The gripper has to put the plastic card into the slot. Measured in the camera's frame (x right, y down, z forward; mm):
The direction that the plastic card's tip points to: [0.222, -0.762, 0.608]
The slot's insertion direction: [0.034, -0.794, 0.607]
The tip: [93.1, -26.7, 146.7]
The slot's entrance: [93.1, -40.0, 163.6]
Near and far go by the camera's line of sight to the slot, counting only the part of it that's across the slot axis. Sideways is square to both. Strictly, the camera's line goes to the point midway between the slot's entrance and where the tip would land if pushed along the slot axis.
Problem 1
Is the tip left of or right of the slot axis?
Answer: Right

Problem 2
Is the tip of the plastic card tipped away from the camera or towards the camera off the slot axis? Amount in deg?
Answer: Away, 8.0 degrees

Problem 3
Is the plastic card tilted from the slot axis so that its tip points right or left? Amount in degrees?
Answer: Right, 7.4 degrees

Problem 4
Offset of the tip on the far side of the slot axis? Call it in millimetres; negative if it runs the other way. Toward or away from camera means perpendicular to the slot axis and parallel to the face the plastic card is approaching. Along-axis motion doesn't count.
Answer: -3.5
